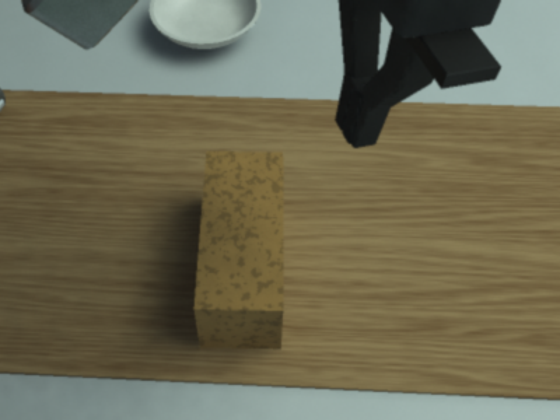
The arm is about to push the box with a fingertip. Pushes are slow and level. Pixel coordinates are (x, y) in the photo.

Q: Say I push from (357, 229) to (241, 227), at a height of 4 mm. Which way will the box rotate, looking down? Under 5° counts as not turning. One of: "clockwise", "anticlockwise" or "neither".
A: anticlockwise
